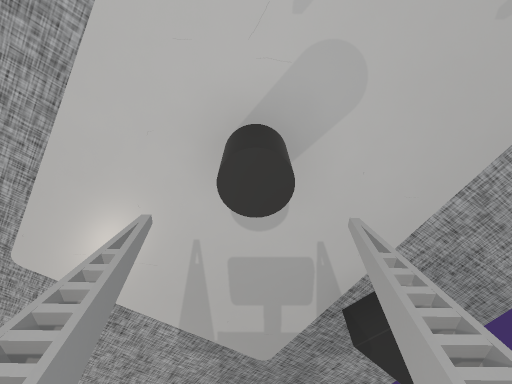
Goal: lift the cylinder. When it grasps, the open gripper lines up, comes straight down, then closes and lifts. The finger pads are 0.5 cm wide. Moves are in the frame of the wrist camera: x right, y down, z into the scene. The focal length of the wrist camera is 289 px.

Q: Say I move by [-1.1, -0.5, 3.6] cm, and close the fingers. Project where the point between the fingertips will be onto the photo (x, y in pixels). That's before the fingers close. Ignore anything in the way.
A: [233, 205]

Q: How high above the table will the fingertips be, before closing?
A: 4.3 cm

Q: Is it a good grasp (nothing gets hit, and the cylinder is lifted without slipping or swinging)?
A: No.

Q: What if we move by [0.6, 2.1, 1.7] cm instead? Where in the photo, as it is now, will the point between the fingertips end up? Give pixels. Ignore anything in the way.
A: [263, 257]

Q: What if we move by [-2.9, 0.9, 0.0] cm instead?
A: [187, 239]

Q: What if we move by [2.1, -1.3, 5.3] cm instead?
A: [285, 192]

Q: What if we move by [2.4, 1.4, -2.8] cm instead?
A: [317, 267]

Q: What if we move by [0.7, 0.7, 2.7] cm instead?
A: [264, 228]

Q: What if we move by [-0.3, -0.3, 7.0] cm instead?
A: [247, 205]

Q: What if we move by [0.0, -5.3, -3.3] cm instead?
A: [249, 73]

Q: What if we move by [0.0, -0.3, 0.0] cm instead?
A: [250, 213]
